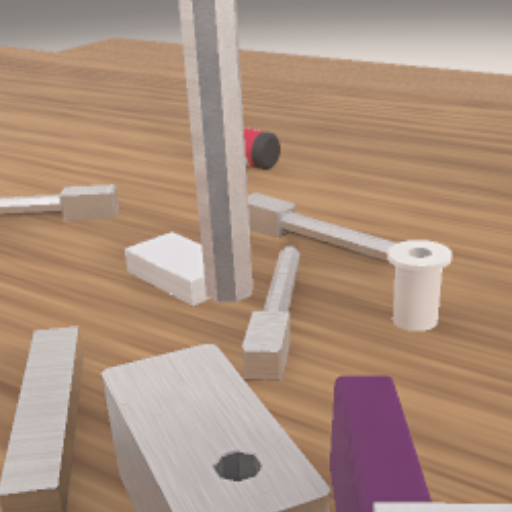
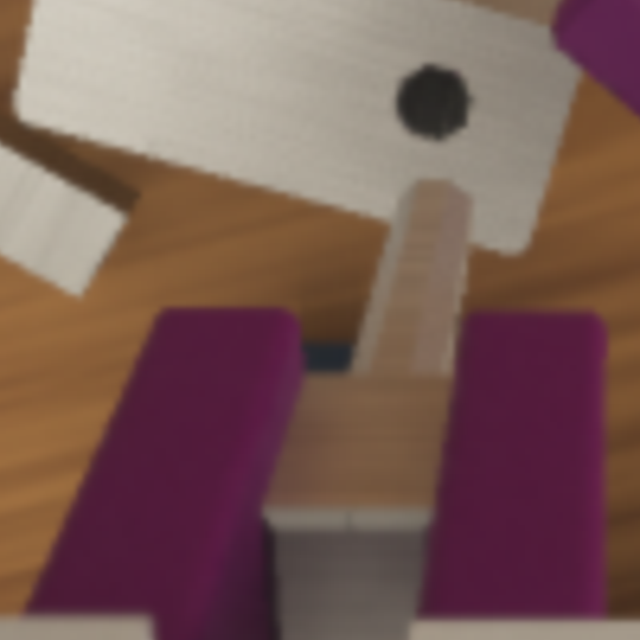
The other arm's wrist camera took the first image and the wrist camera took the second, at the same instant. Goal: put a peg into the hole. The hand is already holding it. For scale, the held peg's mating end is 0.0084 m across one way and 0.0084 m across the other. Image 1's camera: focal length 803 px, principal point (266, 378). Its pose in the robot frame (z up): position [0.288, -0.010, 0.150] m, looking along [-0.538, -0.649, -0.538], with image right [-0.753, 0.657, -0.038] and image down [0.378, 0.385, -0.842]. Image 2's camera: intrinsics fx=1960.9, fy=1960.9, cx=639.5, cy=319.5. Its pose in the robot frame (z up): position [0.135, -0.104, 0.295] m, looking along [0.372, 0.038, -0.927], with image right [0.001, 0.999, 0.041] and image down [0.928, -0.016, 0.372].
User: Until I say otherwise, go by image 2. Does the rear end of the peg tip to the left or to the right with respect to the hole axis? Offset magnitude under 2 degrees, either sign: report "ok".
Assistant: ok
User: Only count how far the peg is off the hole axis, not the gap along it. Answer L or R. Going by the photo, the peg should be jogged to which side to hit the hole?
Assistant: L
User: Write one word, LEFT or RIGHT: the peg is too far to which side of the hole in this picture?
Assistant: RIGHT
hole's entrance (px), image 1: (238, 465)
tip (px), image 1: (229, 291)
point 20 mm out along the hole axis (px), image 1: (232, 388)
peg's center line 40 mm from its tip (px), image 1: (212, 67)
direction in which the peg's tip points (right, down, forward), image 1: [0.04, 0.85, 0.53]
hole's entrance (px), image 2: (434, 104)
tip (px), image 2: (435, 214)
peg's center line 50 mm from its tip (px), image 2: (396, 391)
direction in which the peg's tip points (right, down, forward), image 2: [-0.03, -0.37, 0.93]
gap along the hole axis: 43.4 mm
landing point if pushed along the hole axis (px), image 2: (453, 110)
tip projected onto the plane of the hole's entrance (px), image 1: (242, 472)
